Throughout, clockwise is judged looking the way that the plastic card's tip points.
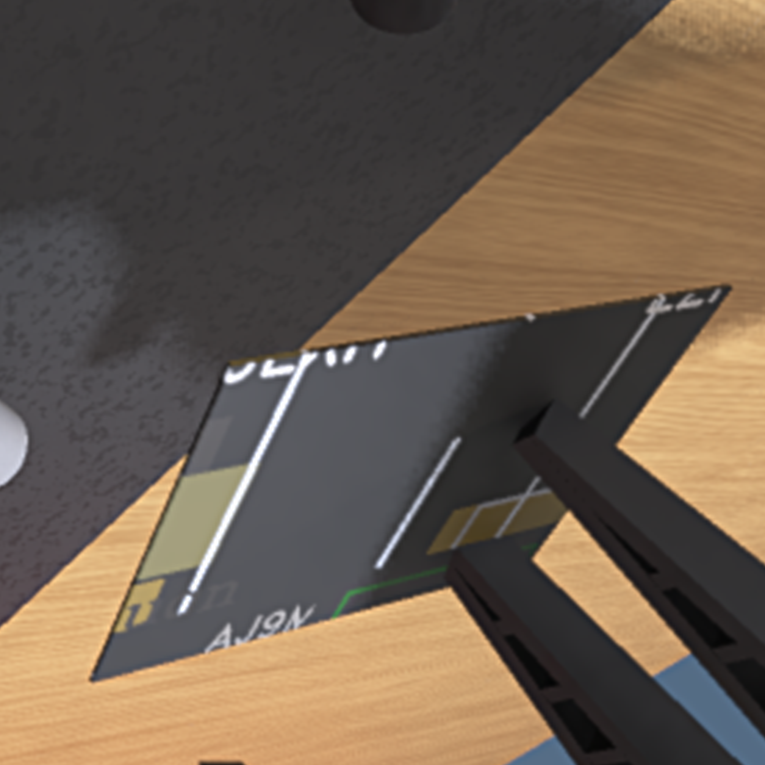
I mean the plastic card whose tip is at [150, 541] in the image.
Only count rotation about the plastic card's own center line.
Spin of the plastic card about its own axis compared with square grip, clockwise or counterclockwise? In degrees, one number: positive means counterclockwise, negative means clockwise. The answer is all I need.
-29.7

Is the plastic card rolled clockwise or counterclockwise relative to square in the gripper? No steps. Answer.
Clockwise
